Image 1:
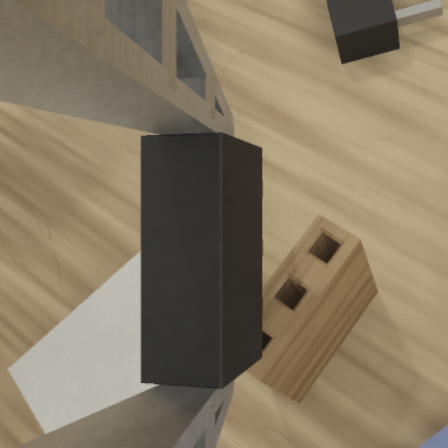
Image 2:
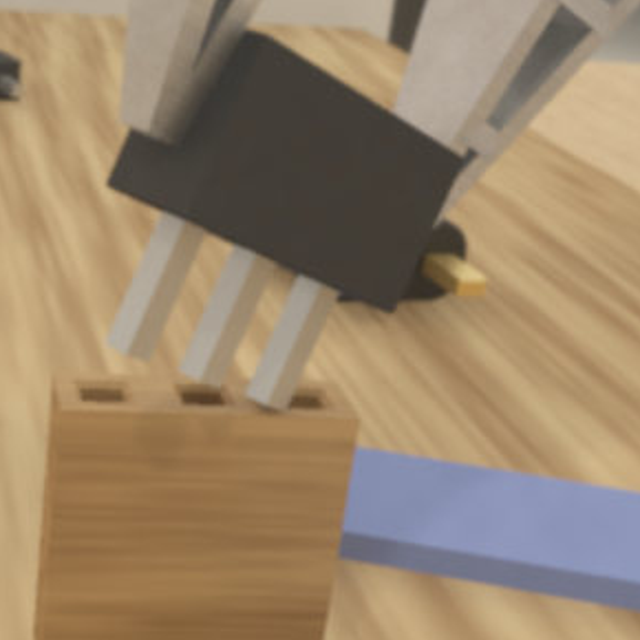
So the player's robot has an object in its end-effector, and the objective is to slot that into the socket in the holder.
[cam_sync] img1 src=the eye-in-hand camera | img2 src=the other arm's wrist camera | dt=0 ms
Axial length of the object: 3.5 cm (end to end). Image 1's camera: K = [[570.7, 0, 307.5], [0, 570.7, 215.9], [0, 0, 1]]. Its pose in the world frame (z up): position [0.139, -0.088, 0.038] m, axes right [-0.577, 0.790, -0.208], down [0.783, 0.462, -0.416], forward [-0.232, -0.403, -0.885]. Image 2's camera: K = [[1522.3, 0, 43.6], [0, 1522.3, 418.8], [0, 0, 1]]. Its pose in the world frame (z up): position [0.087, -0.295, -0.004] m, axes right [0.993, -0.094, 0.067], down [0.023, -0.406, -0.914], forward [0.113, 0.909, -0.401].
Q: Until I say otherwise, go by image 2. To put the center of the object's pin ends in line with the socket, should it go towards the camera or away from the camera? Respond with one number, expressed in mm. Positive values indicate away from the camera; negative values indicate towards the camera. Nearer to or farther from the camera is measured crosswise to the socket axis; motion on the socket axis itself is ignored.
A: +10.1

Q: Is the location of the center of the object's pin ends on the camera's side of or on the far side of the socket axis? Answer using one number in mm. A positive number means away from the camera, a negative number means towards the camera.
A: -10.1

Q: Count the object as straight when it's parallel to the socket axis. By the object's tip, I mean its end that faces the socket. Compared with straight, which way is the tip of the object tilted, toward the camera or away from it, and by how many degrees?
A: Toward the camera, 17.6°

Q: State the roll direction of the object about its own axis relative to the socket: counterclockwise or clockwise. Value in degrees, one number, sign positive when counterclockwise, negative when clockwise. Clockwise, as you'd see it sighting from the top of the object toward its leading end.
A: +31.6

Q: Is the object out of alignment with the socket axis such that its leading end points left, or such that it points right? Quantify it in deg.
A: left, 17.4°

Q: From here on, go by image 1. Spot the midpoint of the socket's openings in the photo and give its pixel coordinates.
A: [289, 292]

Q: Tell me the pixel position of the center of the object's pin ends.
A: [255, 247]

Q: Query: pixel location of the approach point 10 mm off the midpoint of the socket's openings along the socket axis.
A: [277, 276]

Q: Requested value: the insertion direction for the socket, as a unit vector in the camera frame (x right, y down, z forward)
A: [0.21, 0.42, 0.89]

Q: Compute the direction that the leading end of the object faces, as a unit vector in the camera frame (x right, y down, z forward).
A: [0.23, 0.00, 0.97]

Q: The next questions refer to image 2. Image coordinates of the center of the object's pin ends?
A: [199, 379]

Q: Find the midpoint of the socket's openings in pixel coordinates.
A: [203, 394]

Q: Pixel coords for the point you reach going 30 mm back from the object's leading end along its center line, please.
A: [312, 127]

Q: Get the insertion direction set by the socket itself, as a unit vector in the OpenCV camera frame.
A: [-0.07, 0.91, 0.40]

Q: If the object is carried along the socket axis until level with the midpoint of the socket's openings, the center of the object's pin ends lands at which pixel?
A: [193, 427]

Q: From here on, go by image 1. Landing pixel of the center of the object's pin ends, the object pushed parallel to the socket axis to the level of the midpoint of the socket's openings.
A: [263, 257]

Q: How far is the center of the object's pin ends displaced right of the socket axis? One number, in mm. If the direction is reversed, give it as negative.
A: -6.0

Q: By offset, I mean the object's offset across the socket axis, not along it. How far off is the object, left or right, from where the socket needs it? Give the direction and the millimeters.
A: 6.0 mm left
